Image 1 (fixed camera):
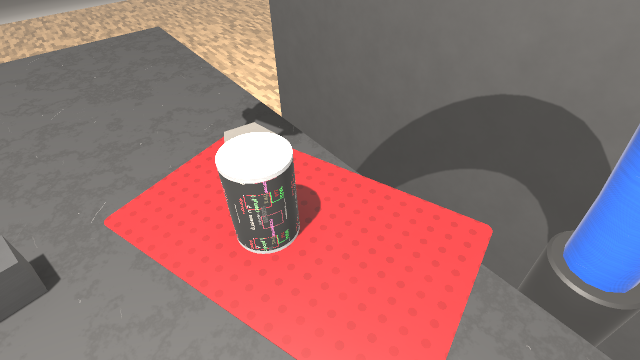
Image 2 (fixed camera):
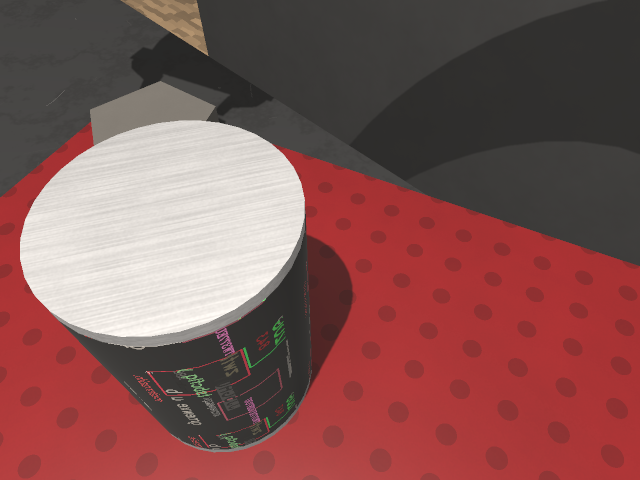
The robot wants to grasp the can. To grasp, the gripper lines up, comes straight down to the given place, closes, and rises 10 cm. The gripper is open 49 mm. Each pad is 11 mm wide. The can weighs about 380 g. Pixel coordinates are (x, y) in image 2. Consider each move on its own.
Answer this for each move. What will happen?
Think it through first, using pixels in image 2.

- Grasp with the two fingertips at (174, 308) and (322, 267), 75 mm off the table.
Way in: a finger hits the can at (140, 260).
Answer: A finger hits the can on the way in.

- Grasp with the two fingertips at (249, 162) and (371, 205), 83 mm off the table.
Way in: clear.
Between the pads: nothing. They close 5 mm to the side of it.
Answer: The fingers miss it, and close on air.
